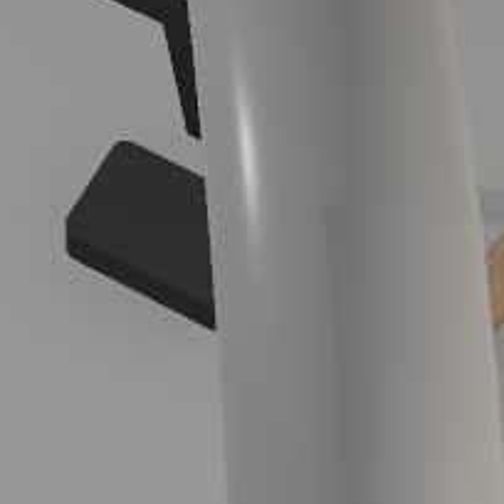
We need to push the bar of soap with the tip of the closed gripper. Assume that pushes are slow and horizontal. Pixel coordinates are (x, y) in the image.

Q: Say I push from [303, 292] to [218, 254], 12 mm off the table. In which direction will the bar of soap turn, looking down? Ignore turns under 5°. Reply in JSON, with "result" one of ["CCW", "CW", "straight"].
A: {"result": "straight"}
